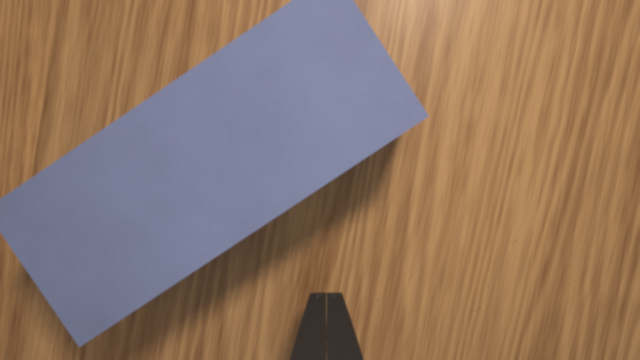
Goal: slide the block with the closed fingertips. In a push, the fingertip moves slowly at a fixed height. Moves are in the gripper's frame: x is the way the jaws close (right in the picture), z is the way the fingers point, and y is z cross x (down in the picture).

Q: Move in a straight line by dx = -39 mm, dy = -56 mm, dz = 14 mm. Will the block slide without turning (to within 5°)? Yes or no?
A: Yes

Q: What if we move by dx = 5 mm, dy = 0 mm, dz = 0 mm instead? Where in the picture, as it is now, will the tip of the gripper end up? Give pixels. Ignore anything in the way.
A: (339, 305)

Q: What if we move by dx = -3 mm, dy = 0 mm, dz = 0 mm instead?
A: (318, 306)

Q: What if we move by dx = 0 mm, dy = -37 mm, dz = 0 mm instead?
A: (325, 219)
